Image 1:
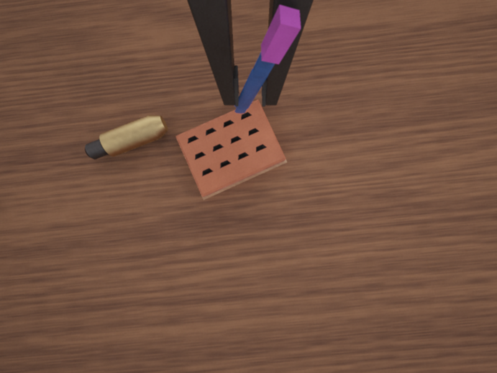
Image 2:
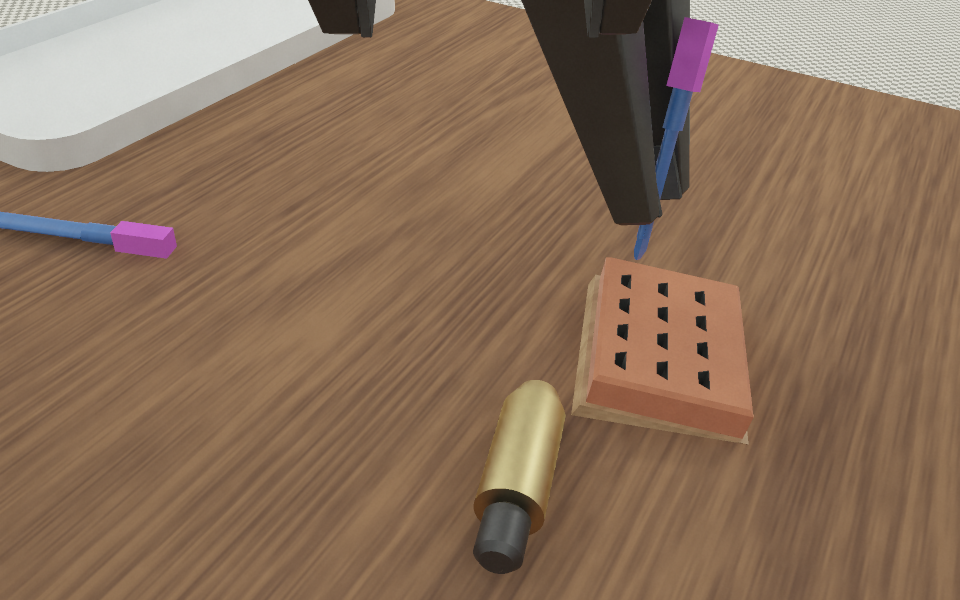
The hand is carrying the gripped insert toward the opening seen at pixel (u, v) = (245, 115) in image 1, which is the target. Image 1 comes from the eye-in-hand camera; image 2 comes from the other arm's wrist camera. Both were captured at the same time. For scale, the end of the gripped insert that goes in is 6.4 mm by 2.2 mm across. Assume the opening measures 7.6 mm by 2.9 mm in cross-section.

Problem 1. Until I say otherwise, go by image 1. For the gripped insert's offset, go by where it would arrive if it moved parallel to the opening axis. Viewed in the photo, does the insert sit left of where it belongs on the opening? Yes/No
Yes

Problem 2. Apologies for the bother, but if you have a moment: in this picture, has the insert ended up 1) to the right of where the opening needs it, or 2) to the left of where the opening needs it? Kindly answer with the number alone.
2

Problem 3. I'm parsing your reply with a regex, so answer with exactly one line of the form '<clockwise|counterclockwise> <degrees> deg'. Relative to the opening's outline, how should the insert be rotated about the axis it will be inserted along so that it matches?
counterclockwise 24 deg

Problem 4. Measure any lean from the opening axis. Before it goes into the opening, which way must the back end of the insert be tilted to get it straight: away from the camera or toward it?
The back end must be tilted 7° toward the camera.

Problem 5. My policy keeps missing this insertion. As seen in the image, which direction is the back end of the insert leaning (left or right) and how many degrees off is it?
Right, 18 degrees

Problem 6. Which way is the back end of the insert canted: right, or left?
It's canted right.

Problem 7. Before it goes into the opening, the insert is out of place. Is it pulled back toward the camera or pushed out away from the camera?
Pulled back

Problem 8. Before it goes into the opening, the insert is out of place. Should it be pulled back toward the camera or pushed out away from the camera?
Pushed out
